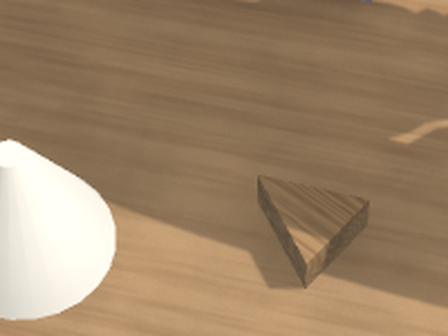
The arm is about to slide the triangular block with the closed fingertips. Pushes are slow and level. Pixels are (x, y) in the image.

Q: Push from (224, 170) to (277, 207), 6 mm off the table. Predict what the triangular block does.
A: It slides along with almost no turn.

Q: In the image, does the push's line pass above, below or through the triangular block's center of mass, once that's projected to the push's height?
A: Through it

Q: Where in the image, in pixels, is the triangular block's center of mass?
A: (310, 225)
